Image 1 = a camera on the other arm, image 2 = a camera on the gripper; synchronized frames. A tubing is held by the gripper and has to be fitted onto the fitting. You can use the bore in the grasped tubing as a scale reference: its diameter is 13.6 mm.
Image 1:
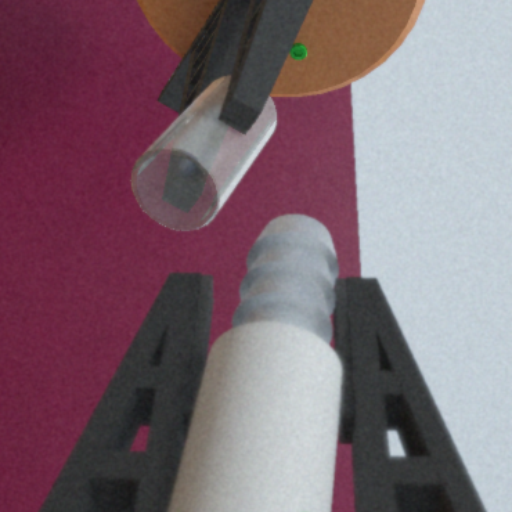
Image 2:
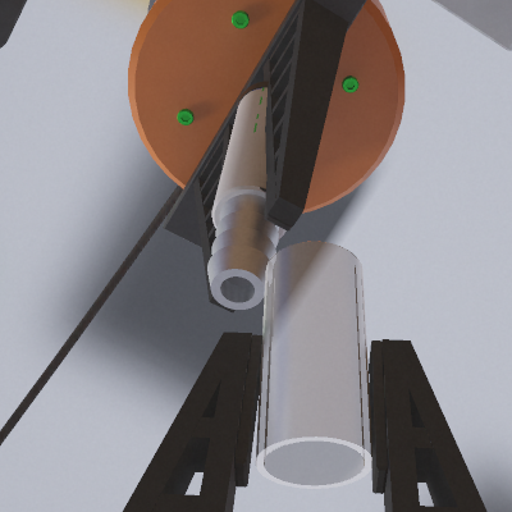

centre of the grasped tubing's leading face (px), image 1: (174, 190)
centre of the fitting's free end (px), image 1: (296, 241)
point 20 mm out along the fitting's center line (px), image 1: (310, 162)
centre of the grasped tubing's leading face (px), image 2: (314, 271)
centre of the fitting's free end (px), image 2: (237, 289)
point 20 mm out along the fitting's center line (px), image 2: (223, 366)
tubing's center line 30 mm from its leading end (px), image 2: (314, 442)
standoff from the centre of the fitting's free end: 14 mm
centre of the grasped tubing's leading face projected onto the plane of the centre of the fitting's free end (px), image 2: (317, 221)
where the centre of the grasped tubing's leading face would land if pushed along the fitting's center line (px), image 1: (152, 247)

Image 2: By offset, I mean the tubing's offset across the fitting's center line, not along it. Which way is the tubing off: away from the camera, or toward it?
toward

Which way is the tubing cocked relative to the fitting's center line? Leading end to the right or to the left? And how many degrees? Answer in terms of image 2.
left, 3°

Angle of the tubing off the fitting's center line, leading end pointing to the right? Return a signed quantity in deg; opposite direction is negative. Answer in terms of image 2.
-3

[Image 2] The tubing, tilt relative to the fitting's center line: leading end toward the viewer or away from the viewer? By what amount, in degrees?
toward, 12°

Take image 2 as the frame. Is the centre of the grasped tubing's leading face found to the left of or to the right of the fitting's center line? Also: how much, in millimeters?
right, 13 mm

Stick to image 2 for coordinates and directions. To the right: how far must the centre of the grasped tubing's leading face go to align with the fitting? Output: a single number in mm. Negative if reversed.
-13

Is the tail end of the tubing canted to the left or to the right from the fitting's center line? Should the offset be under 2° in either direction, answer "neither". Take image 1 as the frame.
right

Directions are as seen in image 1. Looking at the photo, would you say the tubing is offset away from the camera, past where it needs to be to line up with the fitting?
Yes
